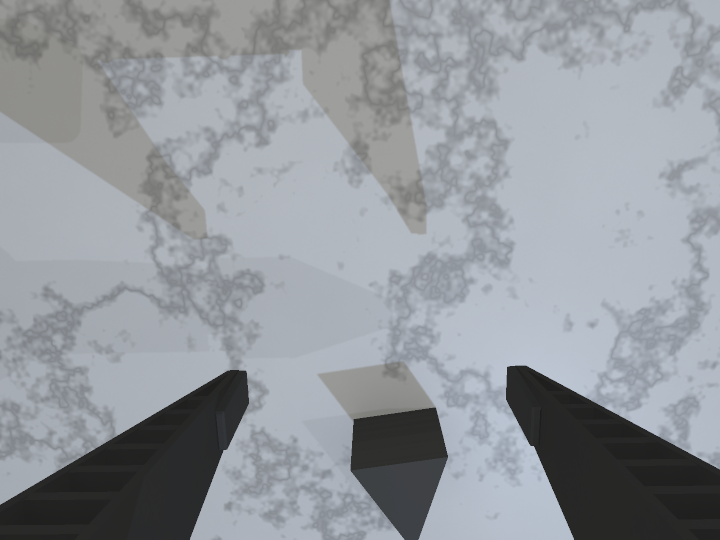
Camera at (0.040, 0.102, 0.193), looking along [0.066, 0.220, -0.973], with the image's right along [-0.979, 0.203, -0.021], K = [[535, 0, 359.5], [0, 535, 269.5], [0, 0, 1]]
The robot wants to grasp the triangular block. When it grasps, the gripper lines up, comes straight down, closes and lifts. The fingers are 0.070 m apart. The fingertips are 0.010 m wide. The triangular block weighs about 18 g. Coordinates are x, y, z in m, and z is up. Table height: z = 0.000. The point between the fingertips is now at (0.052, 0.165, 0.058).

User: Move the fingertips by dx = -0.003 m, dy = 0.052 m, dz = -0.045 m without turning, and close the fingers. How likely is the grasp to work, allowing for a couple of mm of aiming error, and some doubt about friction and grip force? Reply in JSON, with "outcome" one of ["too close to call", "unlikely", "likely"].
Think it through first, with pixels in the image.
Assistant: Open fingertips: (318, 458) and (505, 455)
Their height above the table: 0.014 m
Way in: clear.
The fingers overlap it by 0.021 m from their tips.
Width at the pads: 0.025 m
Once gripped, the pads press on it about 25° from head-on.
Weight: about 18 g
Center of mass: (401, 464), 0.002 m horizontally from the middle of where it's gripped
The pads can hold that.
Answer: {"outcome": "likely"}
